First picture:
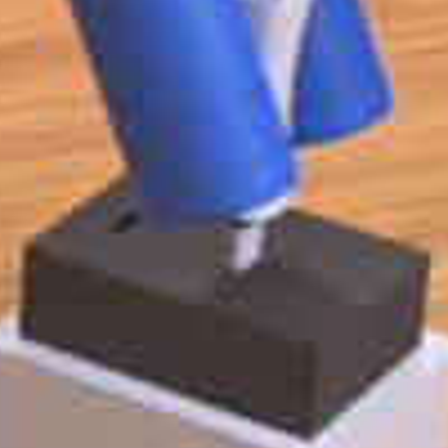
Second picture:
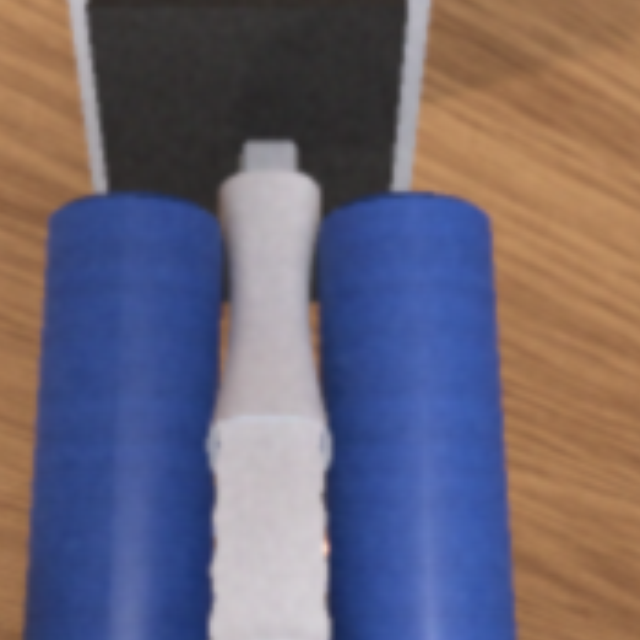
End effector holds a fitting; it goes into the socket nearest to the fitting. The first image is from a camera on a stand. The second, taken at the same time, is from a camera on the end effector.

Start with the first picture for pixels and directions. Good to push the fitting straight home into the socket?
Yes. It's lined up and straight, so slide it straight in.
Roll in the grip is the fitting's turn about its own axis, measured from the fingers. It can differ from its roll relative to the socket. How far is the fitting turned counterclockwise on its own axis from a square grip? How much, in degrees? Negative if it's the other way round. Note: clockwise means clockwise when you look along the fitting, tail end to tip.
0
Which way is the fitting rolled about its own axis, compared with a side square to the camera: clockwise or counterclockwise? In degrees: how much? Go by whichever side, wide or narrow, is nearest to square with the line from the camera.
Unclear from this view: probably between 43° clockwise and 2° counterclockwise. I'd look again from closer, or from another side.
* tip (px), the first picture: x=244, y=261
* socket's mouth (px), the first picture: x=243, y=263
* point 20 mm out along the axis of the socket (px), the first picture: x=259, y=98
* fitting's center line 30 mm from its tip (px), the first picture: x=267, y=12
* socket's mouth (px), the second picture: x=269, y=147
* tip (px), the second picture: x=269, y=148
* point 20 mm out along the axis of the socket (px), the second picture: x=269, y=311
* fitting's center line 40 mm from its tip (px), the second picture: x=269, y=531
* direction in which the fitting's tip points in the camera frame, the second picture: [0.00, -0.70, 0.71]
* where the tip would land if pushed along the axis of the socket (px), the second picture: x=269, y=147
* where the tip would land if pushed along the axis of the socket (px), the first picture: x=243, y=263
